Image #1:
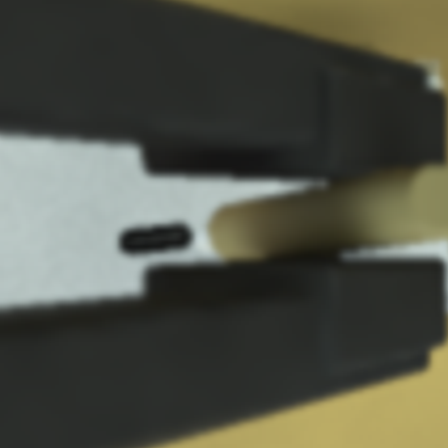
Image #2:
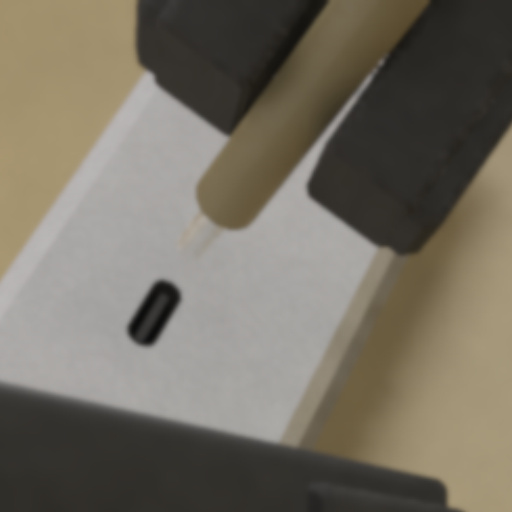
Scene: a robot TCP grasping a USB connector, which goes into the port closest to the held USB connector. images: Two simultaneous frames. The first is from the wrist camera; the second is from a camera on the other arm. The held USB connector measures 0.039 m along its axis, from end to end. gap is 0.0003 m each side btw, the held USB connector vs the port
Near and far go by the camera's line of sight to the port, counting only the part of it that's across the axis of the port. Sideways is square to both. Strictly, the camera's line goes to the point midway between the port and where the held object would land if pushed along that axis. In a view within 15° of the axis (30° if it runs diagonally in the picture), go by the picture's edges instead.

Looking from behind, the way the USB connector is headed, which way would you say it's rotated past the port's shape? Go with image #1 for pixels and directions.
Clockwise.
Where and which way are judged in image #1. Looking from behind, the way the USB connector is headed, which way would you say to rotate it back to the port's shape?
Counterclockwise.
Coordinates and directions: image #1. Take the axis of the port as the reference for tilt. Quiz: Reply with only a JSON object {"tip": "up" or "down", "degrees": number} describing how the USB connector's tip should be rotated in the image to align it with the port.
{"tip": "up", "degrees": 5}
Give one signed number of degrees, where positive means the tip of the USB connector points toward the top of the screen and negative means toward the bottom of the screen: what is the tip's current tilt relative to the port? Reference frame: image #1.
-5
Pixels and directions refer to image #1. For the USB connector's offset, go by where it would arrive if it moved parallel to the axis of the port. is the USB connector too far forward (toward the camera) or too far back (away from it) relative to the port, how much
too far back, 1.6 mm
